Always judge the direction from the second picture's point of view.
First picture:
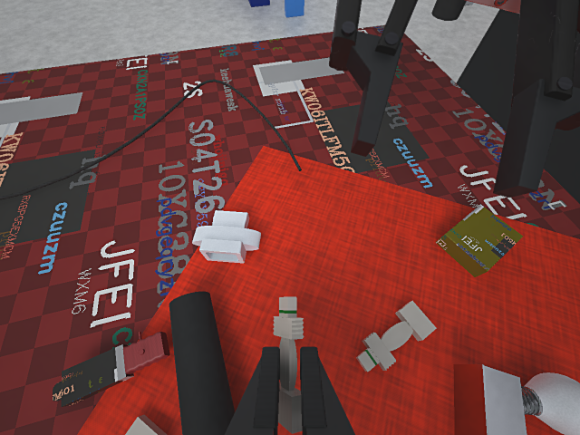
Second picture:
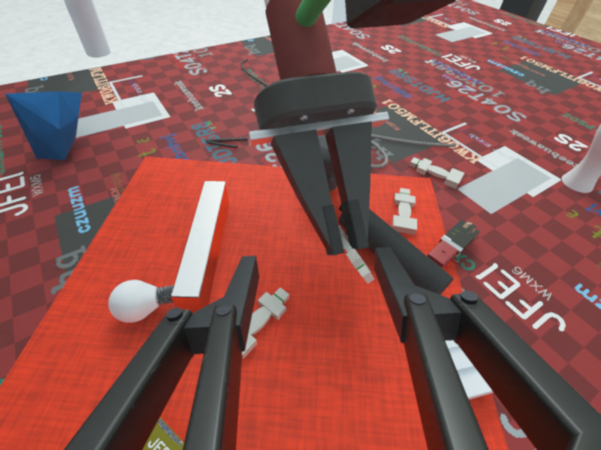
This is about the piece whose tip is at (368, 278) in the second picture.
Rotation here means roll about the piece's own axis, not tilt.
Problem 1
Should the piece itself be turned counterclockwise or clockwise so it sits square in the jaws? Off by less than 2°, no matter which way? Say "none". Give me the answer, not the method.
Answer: clockwise
